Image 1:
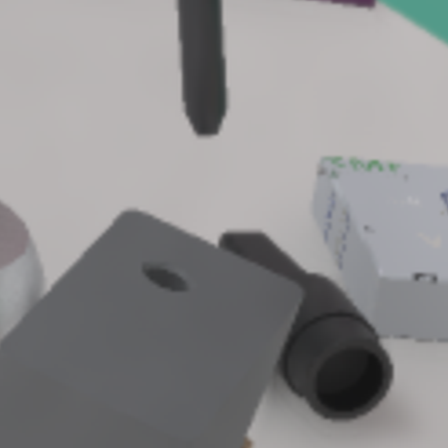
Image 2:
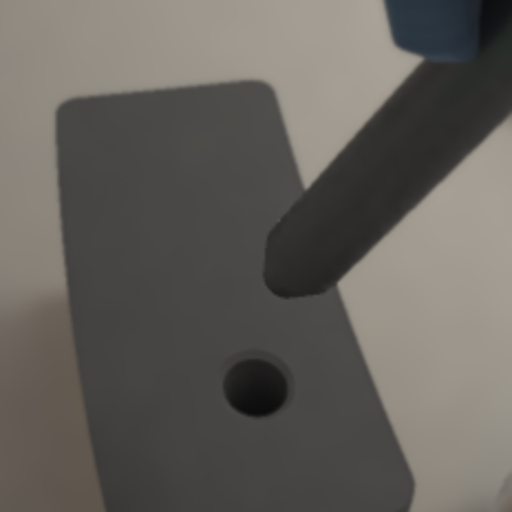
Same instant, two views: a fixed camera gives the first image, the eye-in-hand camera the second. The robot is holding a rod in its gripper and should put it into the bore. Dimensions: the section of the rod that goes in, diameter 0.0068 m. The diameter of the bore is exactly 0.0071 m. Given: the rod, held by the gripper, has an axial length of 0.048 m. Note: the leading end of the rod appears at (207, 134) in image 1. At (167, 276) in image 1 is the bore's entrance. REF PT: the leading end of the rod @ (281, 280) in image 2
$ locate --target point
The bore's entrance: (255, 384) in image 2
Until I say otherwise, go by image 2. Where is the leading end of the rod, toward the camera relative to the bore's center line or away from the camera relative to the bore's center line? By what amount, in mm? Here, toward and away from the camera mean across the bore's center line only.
Toward, 2.1 mm
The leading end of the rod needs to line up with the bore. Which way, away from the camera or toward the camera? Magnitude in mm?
Away, 2.1 mm
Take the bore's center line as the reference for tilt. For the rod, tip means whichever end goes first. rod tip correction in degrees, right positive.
26
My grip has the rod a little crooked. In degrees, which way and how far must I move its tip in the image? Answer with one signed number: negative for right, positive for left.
-26°
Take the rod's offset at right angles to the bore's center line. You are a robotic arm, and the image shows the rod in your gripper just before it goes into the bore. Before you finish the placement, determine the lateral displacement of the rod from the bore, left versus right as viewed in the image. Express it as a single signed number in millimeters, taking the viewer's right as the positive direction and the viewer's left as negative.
+3.2 mm
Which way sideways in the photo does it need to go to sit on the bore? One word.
left
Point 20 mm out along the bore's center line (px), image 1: (210, 167)
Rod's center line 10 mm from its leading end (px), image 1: (203, 70)
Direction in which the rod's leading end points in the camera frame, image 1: [0.08, 0.99, 0.13]
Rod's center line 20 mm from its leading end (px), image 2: (408, 146)
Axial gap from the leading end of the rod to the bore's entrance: 23.7 mm
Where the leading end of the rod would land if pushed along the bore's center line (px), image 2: (286, 401)
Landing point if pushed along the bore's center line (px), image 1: (157, 262)
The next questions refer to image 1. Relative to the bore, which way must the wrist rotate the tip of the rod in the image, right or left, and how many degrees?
Left, 24 degrees
